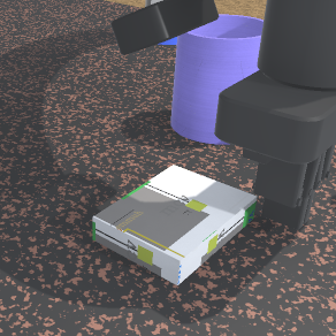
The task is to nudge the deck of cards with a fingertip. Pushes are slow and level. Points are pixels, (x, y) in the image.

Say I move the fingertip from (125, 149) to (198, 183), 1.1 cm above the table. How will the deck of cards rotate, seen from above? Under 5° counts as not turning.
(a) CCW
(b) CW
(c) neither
b
